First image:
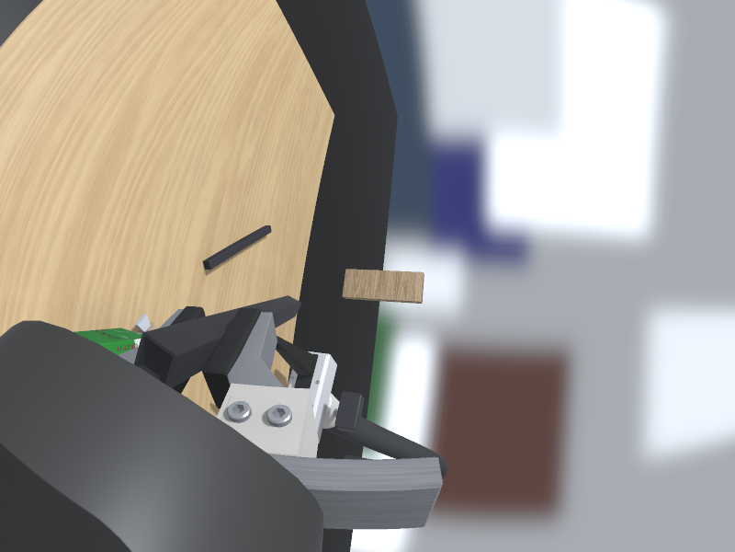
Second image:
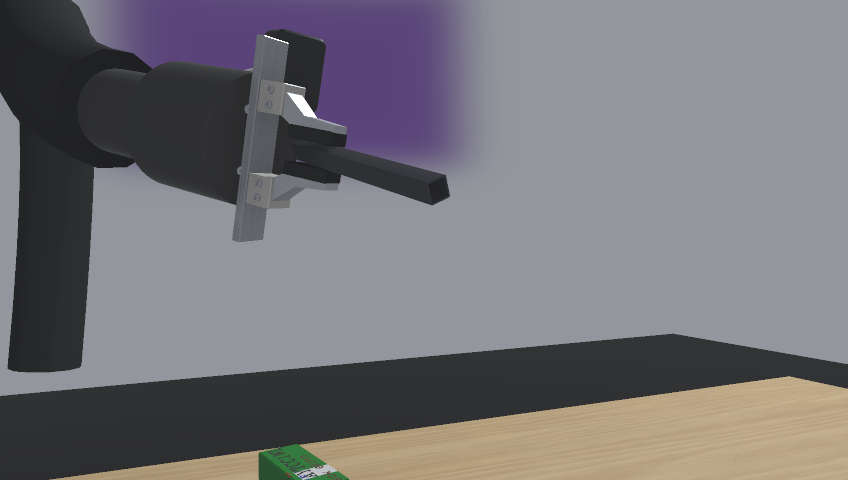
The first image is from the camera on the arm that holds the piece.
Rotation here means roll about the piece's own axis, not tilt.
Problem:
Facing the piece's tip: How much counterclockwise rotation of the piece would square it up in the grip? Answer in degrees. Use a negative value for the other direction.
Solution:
-27
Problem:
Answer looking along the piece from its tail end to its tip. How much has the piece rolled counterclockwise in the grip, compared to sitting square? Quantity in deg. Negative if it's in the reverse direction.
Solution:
-27
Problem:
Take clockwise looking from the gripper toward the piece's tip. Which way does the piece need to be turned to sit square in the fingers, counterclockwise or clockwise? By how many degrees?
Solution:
27° counterclockwise
